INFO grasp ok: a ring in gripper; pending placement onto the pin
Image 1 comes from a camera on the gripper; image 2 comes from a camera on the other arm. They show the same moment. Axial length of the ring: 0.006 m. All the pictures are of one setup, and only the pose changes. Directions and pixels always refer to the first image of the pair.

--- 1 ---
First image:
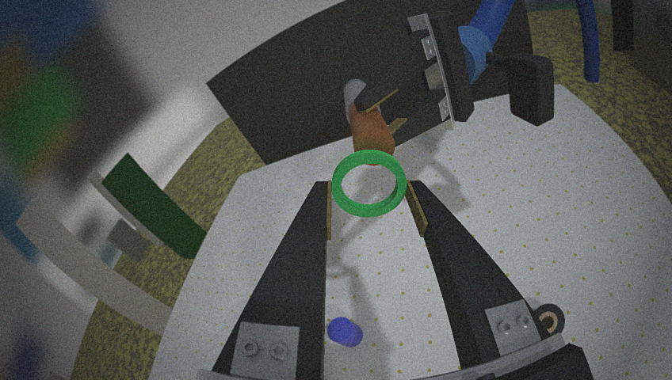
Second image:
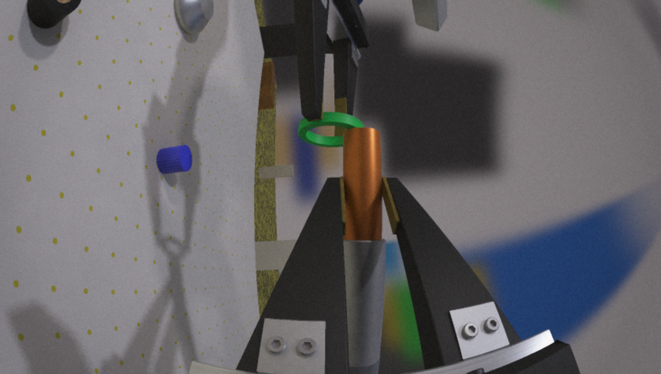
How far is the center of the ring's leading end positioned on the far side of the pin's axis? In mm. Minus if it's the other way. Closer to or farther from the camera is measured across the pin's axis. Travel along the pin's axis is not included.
18.3
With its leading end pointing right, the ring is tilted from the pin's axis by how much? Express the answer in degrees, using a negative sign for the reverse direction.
2
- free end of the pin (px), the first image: (374, 147)
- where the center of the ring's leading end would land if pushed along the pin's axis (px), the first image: (368, 180)

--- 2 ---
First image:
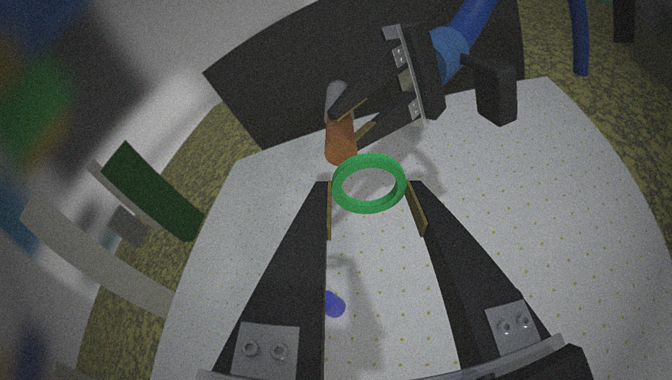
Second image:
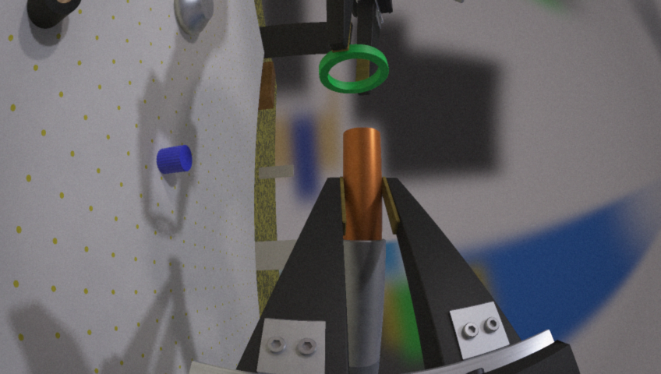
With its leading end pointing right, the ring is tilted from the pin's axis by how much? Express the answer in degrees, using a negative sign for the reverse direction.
1
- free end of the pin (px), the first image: (340, 152)
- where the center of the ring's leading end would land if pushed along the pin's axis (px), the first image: (363, 152)
